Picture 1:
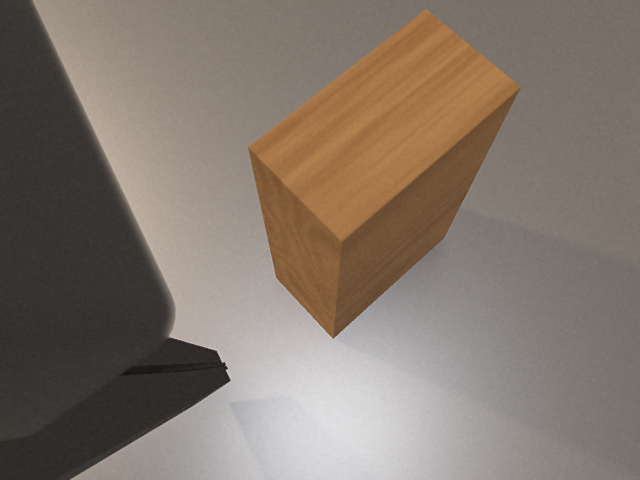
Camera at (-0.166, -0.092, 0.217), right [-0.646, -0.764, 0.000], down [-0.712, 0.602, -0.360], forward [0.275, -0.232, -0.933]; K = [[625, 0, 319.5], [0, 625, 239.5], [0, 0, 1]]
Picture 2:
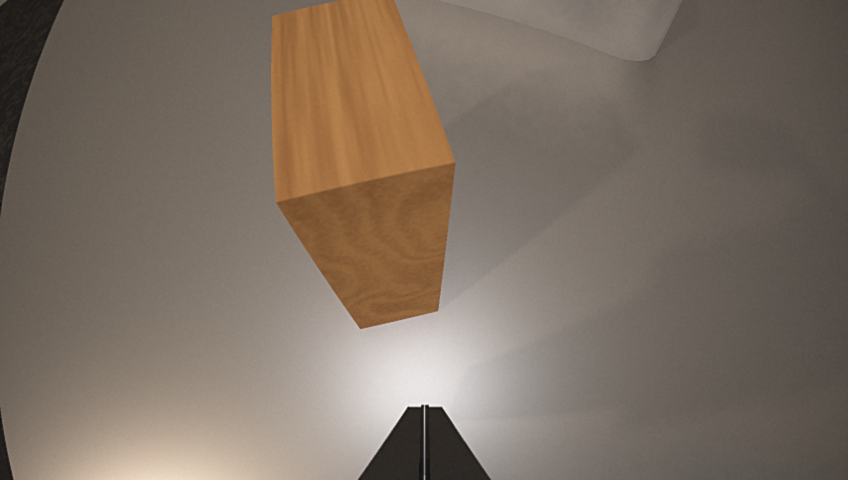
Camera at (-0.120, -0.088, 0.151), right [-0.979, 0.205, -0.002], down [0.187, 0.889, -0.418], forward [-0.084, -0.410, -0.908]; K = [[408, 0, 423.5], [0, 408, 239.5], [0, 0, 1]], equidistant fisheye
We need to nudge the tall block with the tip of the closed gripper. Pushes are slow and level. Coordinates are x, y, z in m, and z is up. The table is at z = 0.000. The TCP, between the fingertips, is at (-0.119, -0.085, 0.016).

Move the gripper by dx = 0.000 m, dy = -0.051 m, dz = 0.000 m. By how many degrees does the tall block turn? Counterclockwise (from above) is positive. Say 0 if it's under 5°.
0
